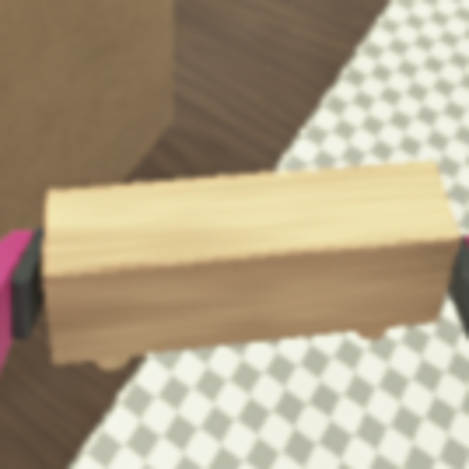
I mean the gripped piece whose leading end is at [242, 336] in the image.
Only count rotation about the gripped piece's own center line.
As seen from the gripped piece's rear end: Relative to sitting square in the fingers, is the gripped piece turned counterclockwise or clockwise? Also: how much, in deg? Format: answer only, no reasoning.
7.7 degrees counterclockwise
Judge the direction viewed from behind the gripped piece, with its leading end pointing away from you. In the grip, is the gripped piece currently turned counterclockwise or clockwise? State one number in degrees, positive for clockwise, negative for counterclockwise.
-7.7
